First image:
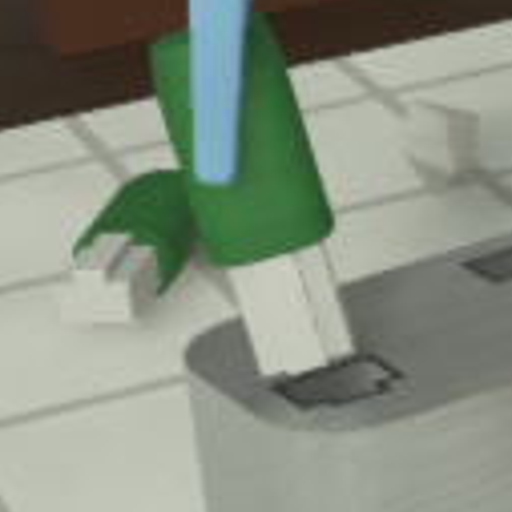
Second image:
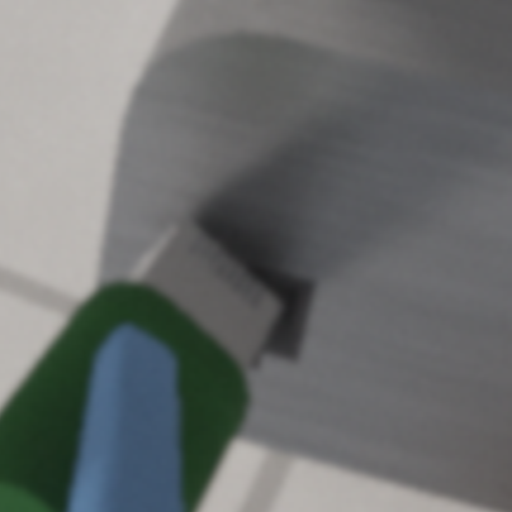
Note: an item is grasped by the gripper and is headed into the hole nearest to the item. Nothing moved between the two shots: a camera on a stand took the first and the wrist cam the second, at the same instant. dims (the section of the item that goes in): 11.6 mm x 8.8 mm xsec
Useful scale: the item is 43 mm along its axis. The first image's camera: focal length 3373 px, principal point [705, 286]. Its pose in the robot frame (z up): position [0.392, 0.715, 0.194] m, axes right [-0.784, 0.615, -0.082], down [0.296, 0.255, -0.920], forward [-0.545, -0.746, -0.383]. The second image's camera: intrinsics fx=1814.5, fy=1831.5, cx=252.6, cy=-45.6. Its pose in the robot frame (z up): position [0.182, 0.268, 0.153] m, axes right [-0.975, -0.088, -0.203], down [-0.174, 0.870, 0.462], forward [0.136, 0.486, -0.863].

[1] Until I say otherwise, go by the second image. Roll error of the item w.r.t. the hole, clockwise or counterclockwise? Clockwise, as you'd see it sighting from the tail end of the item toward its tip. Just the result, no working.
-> Clockwise

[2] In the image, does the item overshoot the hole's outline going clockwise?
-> Yes.

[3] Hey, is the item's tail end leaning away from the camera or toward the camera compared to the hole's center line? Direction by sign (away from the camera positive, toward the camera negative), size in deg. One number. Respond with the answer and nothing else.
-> -10

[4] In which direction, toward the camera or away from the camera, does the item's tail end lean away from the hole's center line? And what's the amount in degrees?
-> Toward, 10 deg

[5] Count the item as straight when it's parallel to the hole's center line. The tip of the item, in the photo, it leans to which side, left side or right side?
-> right

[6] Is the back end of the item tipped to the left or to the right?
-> left

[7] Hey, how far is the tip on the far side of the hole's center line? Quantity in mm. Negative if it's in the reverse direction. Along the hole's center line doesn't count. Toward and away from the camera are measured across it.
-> -3.5

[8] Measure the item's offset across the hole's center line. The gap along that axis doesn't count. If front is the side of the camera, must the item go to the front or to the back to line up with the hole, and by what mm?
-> To the back, 3.5 mm.
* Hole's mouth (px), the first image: [337, 381]
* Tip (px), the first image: [309, 358]
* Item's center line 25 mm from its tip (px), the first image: [250, 171]
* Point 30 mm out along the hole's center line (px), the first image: [306, 157]
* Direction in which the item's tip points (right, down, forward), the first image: [0.26, 0.93, 0.28]
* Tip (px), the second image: [211, 282]
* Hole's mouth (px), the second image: [229, 301]
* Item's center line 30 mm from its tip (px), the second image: [96, 464]
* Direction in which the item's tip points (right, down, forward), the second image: [0.26, -0.28, 0.93]
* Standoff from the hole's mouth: 2.5 mm
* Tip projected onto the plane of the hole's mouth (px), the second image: [218, 264]
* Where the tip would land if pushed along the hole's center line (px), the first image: [311, 376]
